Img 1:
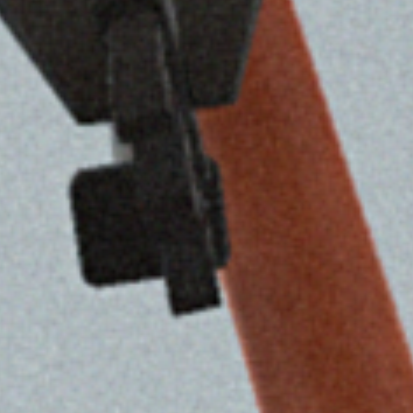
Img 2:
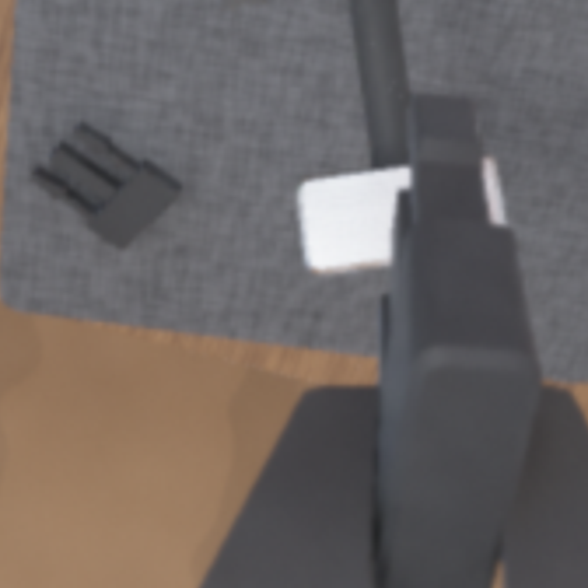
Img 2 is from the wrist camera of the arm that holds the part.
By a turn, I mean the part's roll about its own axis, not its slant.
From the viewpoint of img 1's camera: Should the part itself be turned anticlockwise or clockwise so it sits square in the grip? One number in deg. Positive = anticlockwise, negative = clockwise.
-8.2

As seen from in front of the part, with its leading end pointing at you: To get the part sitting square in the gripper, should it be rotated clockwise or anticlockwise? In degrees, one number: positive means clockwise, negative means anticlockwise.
8.2
